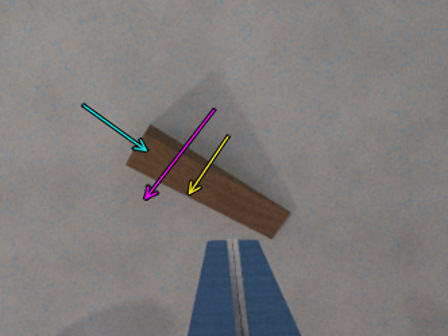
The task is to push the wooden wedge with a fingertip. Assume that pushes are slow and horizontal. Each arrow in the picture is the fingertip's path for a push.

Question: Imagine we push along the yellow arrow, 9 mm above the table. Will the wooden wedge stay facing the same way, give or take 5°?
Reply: No.
